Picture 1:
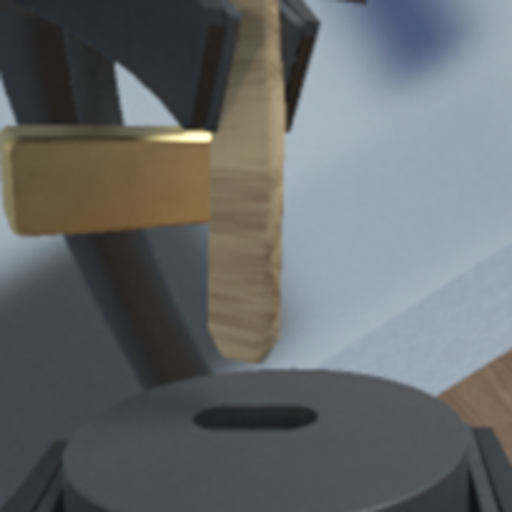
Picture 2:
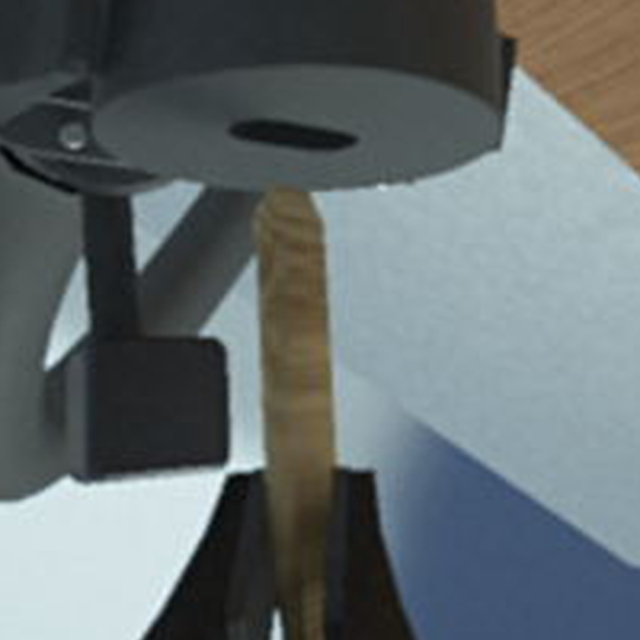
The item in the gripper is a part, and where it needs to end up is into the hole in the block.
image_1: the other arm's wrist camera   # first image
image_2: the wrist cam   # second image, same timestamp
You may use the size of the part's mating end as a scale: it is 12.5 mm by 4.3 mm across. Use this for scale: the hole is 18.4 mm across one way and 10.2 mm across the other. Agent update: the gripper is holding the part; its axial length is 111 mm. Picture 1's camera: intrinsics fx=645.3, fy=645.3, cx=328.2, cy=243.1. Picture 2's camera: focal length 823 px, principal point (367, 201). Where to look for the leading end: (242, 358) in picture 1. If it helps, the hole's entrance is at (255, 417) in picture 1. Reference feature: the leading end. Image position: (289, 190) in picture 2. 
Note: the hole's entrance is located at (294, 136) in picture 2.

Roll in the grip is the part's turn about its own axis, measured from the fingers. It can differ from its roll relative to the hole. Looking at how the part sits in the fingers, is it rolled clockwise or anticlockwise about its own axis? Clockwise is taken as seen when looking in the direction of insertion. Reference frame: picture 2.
Anticlockwise
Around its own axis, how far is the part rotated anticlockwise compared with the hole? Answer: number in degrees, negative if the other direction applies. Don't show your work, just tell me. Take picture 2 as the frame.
-28.6
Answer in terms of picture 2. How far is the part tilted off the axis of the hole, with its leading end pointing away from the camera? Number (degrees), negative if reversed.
-1.6
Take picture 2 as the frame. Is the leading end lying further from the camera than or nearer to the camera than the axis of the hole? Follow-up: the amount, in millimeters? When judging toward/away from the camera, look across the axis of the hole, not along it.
Nearer, 3 mm
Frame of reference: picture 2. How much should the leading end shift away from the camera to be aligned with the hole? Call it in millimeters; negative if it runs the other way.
+3
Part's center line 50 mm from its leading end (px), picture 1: (248, 12)
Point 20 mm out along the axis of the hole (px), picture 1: (251, 282)
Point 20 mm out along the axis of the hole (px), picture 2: (294, 287)
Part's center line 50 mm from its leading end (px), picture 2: (309, 615)
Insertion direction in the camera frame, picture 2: [-0.02, -0.97, 0.23]
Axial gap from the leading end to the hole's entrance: 8 mm
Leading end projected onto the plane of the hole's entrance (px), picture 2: (289, 129)
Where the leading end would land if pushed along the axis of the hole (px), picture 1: (244, 411)
